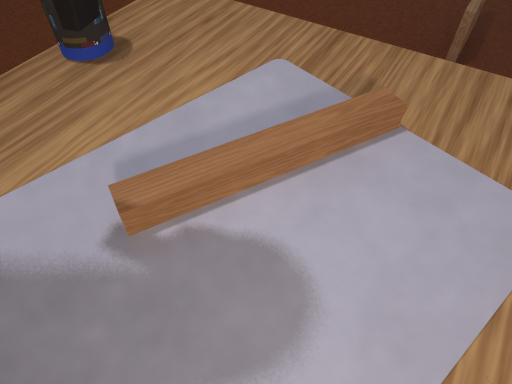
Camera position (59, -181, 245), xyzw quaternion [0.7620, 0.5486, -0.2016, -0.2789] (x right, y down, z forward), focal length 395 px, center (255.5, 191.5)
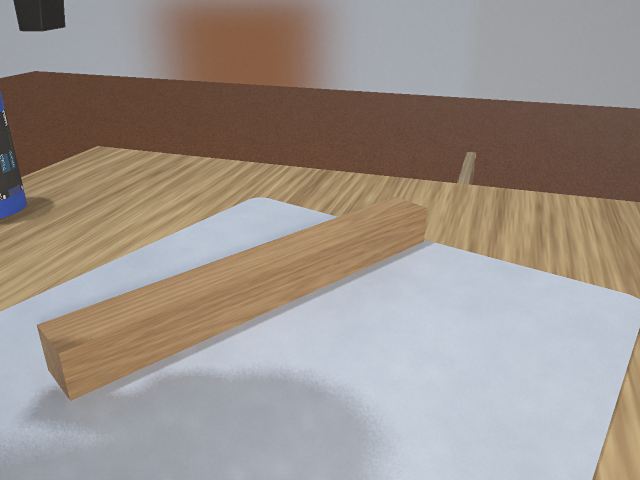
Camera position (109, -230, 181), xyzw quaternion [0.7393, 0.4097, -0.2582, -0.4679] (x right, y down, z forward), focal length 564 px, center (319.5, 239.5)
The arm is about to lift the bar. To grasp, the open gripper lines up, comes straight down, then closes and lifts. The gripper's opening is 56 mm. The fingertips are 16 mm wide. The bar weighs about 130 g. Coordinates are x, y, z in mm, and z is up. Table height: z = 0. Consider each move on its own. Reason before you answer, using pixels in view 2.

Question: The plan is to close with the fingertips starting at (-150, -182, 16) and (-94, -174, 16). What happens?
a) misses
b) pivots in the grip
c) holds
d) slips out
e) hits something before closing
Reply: Open fingertips: (131, 325) and (183, 378)
Their height above the table: 16 mm
Way in: a finger hits the bar at (112, 312).
Answer: e

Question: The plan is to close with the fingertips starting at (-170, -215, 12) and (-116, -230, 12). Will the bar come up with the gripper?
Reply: Open fingertips: (58, 332) and (42, 404)
Their height above the table: 12 mm
Way in: clear.
The fingers overlap it by 15 mm from their tips.
They meet a corner or a slope.
That's too steep for friction to hold.
Answer: No.
